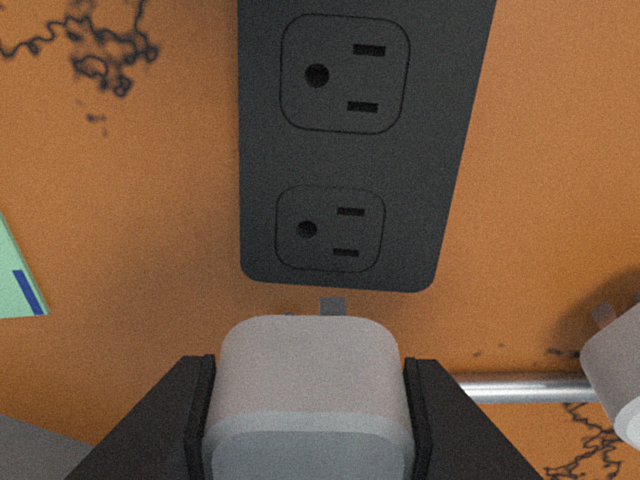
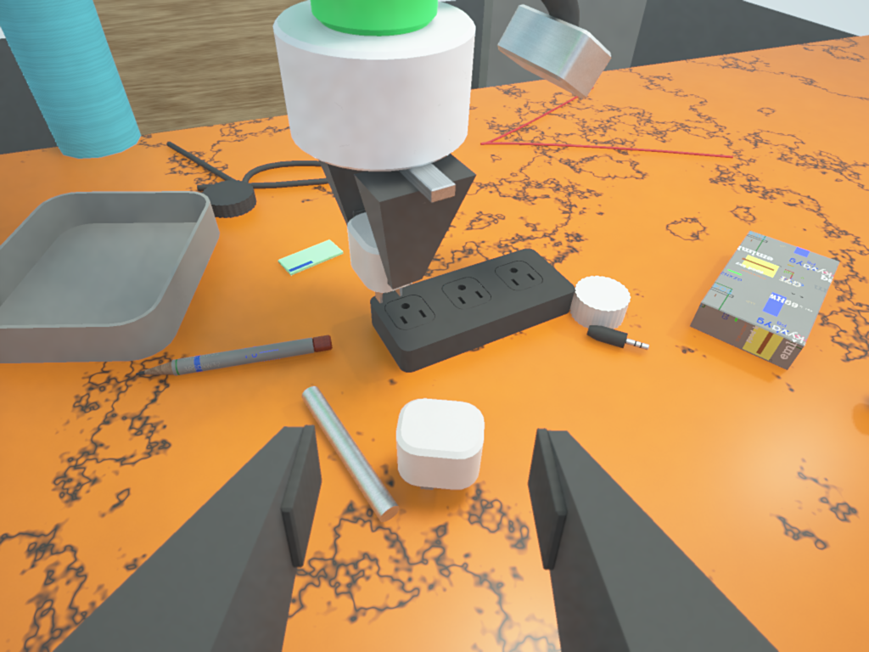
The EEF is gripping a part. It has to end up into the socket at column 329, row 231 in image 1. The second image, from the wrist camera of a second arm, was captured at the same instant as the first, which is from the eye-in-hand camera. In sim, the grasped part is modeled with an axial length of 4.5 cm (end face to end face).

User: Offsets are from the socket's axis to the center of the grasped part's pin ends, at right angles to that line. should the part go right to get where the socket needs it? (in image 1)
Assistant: yes
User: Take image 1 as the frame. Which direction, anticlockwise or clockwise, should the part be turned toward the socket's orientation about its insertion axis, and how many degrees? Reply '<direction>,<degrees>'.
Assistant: clockwise,2.7
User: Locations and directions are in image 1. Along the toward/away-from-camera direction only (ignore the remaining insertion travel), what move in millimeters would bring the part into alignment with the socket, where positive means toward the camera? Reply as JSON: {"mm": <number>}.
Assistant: {"mm": 14.0}
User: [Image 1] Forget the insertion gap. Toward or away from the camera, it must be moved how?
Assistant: Toward the camera
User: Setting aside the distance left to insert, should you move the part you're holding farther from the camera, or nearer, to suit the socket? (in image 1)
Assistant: Nearer
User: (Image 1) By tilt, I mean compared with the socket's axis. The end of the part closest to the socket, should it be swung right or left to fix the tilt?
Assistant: It should be swung right.
